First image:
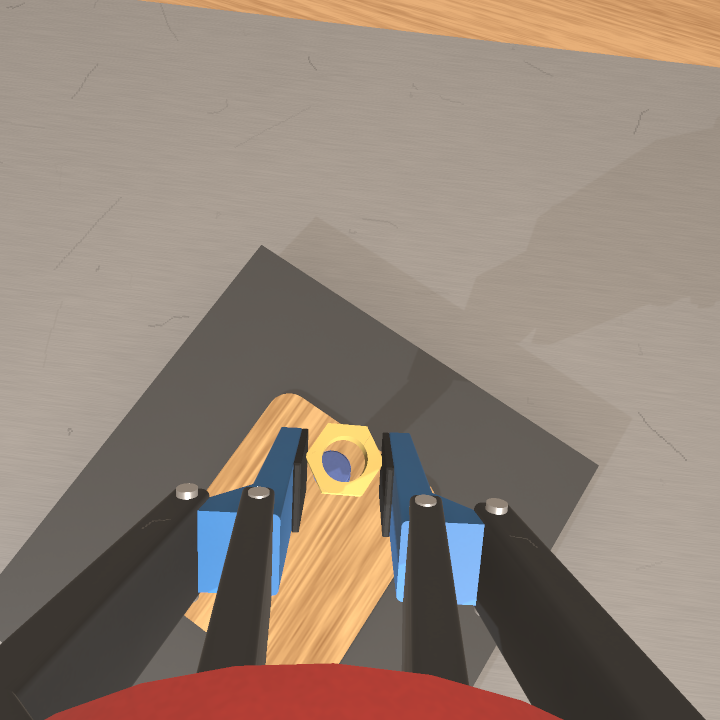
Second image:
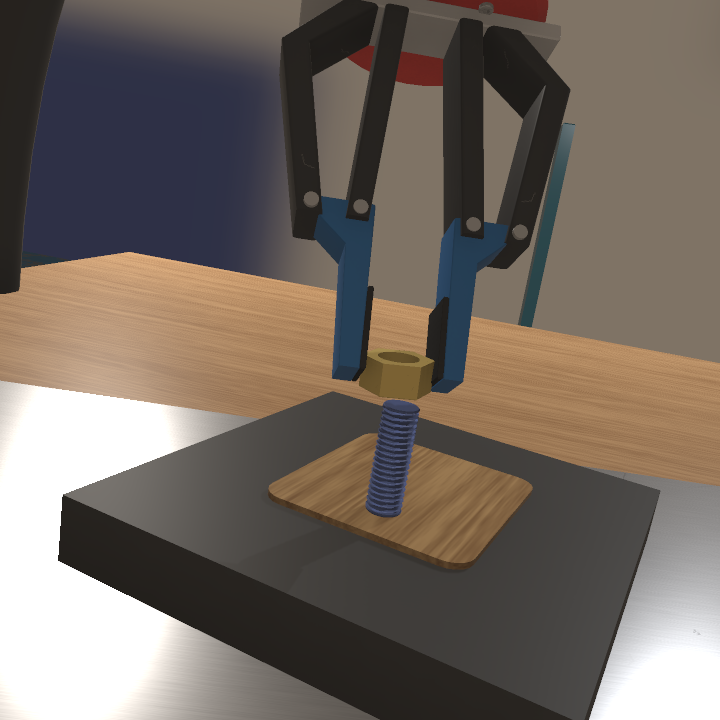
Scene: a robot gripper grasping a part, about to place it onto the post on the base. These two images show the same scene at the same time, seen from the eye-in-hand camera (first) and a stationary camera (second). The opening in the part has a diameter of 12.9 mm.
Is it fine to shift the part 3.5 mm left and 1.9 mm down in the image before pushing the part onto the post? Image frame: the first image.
Not yet. Swing the part's top 2 degrees left, pivoting on its leading end. Then make that move, and guide it straight on.
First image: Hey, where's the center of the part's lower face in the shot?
[343, 461]
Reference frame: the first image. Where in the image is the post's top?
[331, 469]
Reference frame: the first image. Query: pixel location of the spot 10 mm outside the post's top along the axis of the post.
[331, 466]
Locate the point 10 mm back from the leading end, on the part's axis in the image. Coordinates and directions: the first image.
[344, 458]
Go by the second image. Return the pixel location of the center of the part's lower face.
[394, 389]
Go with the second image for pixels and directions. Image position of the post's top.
[401, 405]
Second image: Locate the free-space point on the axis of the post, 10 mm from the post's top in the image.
[407, 374]
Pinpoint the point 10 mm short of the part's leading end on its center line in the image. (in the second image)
[398, 358]
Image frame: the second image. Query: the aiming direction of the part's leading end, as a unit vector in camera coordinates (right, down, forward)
[-0.11, 0.96, 0.24]
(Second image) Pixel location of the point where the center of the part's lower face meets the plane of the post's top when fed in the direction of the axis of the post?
[391, 406]
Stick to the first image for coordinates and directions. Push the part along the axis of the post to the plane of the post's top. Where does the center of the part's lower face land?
[343, 463]
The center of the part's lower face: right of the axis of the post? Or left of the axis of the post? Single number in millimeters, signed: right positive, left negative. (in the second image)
-3.0
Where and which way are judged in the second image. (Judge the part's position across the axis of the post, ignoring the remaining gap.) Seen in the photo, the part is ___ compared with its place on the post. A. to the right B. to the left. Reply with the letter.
B
